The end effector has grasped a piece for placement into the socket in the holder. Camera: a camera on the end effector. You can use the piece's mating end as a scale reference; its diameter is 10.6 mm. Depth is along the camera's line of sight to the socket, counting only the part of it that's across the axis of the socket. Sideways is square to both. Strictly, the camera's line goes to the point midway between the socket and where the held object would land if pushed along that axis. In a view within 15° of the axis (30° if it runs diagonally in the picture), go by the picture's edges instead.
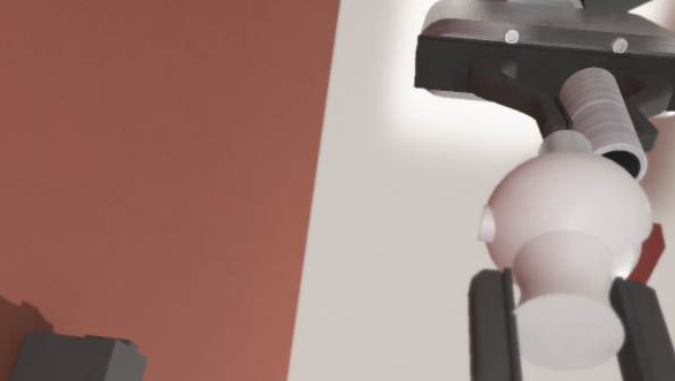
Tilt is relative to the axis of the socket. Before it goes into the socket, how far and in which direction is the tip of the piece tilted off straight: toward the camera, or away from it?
9° away from the camera
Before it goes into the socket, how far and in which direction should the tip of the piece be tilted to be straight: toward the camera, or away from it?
9° toward the camera
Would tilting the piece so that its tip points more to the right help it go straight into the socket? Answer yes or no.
no
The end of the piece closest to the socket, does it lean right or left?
It leans right.
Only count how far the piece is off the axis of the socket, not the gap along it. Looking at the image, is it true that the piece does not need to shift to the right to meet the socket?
No
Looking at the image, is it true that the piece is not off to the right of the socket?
Yes
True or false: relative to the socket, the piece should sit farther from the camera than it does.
True
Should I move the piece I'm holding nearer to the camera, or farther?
I should move it farther.
